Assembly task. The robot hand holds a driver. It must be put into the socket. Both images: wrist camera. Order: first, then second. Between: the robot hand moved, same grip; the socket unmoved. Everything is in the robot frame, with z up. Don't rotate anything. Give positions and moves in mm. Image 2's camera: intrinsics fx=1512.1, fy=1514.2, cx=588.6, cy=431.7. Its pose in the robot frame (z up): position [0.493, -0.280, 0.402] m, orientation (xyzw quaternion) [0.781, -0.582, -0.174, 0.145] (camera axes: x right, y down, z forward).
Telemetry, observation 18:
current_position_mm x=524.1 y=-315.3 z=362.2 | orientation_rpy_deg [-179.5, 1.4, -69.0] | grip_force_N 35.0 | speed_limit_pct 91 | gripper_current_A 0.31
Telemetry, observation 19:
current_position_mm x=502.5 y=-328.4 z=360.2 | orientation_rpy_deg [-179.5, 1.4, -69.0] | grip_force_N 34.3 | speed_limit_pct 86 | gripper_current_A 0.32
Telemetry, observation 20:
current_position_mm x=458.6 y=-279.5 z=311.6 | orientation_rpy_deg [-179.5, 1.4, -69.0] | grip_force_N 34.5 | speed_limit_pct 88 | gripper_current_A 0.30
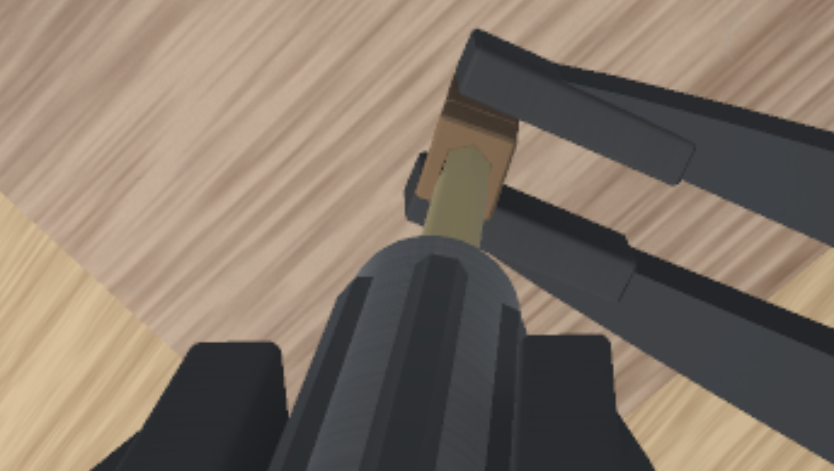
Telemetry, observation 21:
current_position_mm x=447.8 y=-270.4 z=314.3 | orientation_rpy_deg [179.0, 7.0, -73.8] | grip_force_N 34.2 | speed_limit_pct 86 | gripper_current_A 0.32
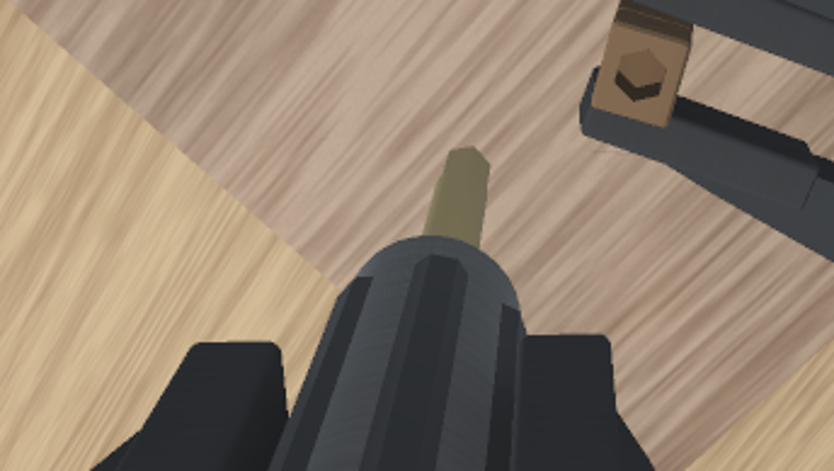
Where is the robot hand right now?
x=447.8 y=-270.4 z=314.3

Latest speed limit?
86%

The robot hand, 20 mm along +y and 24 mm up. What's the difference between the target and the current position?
x=0.0 y=20.0 z=24.0

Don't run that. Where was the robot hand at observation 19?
x=502.5 y=-328.4 z=360.2
